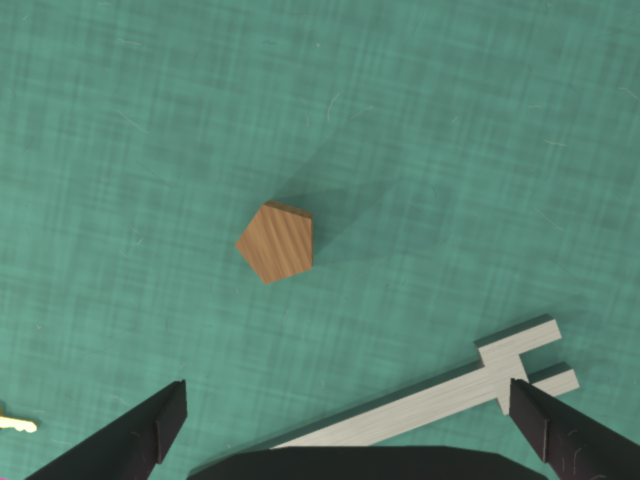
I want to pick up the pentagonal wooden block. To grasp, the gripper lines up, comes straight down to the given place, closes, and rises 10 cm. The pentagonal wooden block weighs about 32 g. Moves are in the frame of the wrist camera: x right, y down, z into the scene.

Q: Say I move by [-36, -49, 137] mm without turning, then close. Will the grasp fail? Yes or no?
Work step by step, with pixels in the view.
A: Open fingertips: [184, 239] and [358, 237]
Their height above the table: 42 mm
Way in: clear.
Between the pads: nothing. They close 4 mm short of it.
Answer: Yes

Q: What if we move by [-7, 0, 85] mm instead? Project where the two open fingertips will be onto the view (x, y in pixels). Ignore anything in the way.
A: [217, 343] and [429, 342]

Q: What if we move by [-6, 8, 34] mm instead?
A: [194, 393] and [461, 392]

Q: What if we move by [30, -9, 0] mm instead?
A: [284, 366] and [608, 365]

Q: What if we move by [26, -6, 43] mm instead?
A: [282, 349] and [538, 347]

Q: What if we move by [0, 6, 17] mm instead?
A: [199, 400] and [491, 399]
